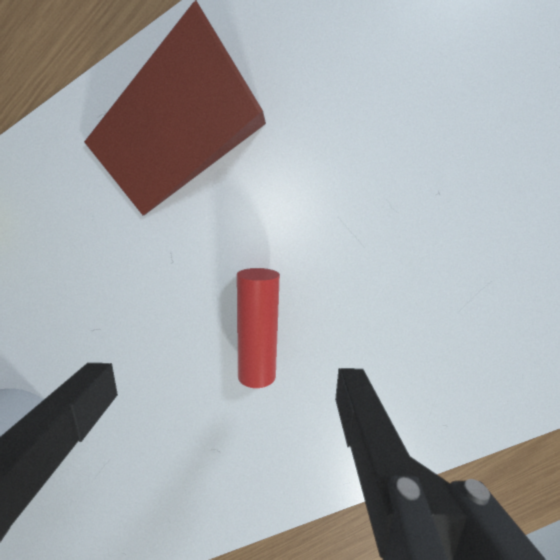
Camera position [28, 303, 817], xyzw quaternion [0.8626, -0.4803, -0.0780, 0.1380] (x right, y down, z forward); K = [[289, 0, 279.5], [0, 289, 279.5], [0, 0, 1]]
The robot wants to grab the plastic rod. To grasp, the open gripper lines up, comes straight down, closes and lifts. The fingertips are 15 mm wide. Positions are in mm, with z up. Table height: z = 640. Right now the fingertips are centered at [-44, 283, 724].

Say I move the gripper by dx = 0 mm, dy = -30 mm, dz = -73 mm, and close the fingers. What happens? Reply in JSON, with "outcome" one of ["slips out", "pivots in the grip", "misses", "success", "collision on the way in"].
{"outcome": "success"}

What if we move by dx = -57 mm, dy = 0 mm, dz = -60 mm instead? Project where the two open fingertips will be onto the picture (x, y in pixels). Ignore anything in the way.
[132, 383] and [267, 386]

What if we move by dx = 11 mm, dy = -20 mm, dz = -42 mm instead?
[204, 329] and [366, 333]

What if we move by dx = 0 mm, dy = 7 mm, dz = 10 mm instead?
[78, 389] and [324, 394]

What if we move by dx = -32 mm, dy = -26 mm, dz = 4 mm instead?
[139, 468] and [344, 472]
